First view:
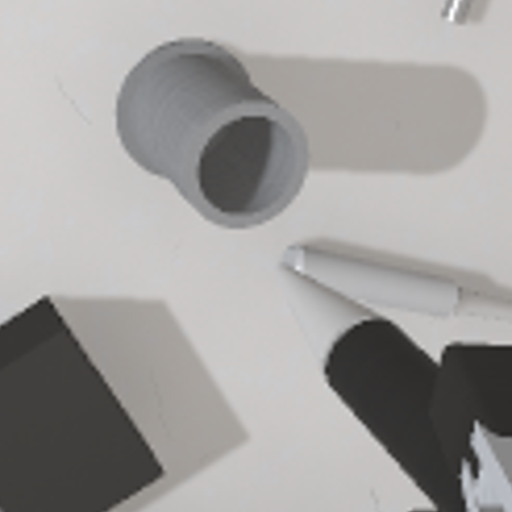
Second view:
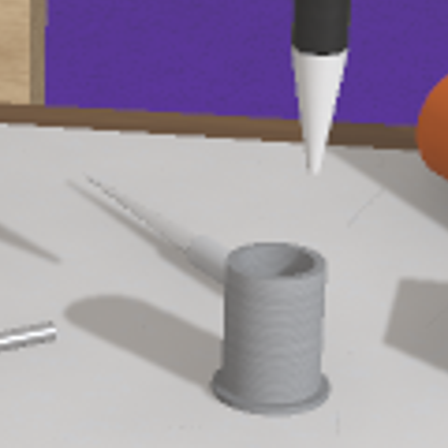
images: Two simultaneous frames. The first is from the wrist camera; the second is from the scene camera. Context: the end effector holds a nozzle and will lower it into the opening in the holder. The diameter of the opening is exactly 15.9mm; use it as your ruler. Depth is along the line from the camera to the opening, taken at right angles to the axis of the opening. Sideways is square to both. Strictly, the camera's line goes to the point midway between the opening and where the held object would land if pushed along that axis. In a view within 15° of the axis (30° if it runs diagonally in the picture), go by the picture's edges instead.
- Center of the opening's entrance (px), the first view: (247, 166)
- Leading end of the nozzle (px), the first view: (281, 270)
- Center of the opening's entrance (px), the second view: (276, 261)
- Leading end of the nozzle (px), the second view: (313, 172)
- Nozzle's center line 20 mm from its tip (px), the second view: (318, 78)
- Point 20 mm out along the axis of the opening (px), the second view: (280, 169)
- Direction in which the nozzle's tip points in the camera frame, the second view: [-0.01, 0.93, 0.37]
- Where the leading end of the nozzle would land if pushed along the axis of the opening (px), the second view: (309, 249)
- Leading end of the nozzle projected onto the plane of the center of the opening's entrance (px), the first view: (238, 226)
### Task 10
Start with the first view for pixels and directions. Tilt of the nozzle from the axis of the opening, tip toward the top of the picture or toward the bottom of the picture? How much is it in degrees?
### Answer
0.2 degrees up
